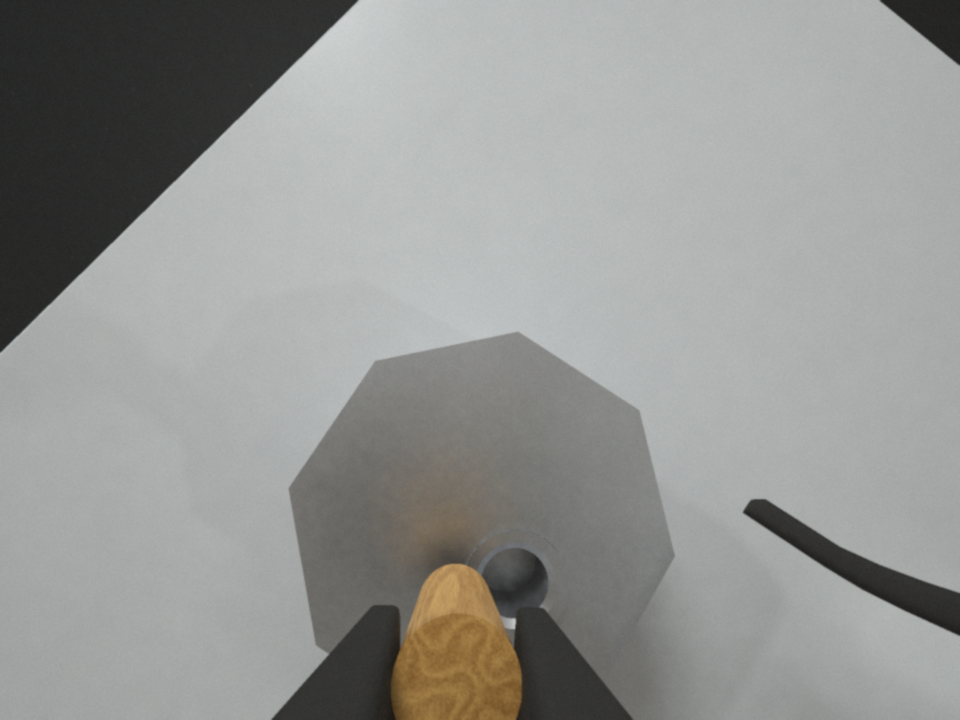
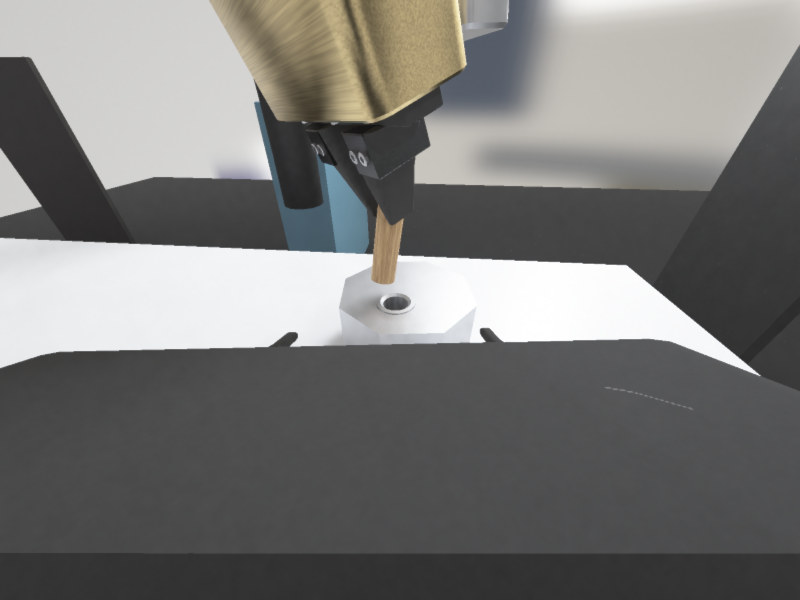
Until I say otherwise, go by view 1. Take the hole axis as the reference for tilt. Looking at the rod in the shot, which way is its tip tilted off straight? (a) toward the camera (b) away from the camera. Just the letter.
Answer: b

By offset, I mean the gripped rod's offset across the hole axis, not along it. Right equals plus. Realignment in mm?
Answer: 13.5 mm

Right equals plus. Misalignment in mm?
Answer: -13.5 mm
